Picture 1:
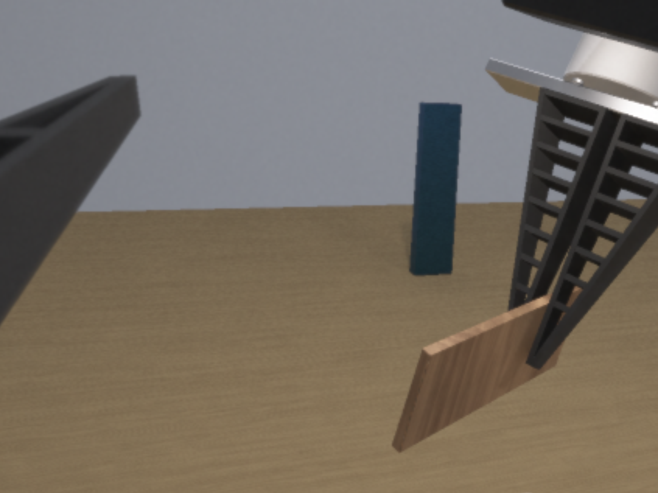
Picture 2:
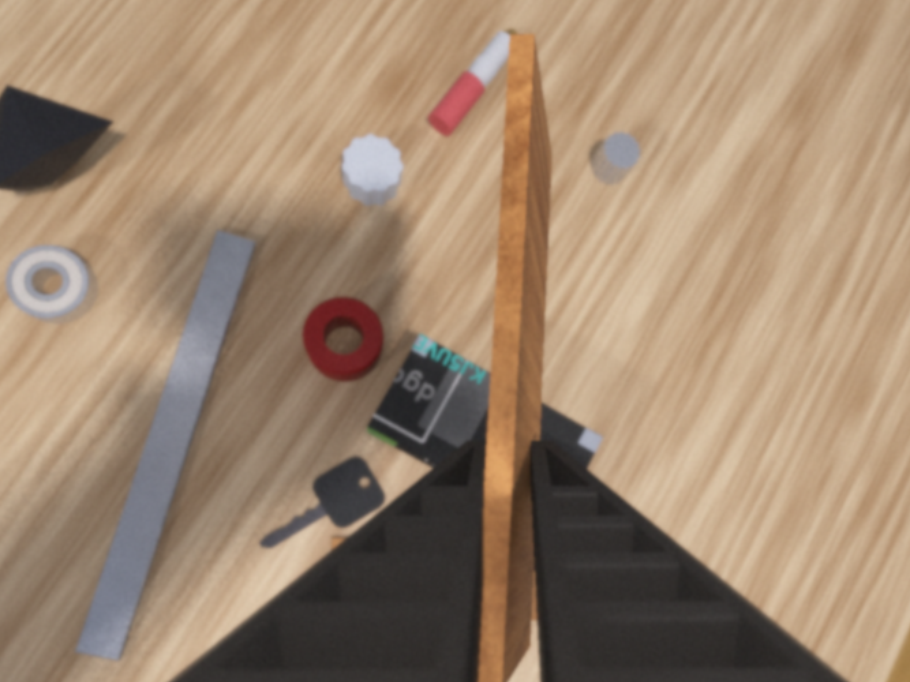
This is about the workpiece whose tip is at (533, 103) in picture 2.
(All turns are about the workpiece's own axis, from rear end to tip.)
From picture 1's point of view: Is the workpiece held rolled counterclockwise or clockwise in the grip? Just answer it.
Clockwise
